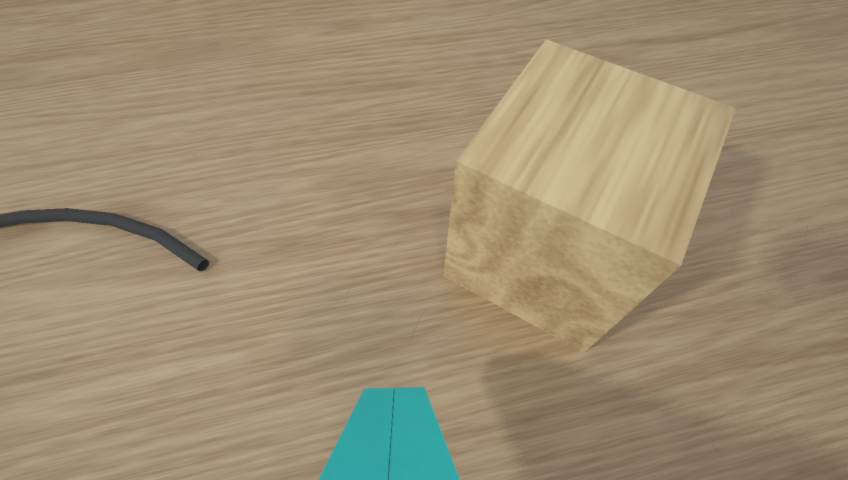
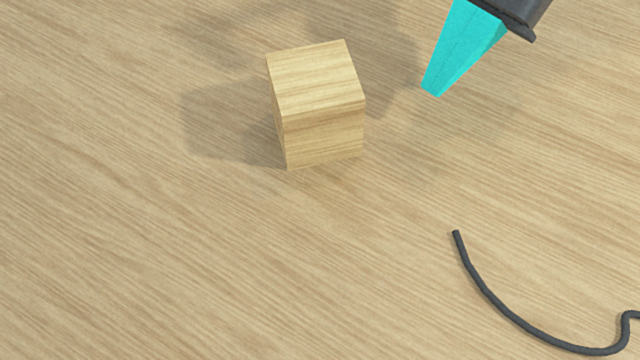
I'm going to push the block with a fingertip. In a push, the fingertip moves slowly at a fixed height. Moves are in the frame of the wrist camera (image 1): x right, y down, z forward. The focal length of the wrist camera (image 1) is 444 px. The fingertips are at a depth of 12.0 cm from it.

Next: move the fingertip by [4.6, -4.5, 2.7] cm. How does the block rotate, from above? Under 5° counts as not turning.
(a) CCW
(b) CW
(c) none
c

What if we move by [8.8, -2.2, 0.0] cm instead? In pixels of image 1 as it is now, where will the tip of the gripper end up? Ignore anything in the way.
[719, 314]

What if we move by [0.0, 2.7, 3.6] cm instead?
[401, 439]

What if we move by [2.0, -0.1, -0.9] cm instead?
[472, 406]
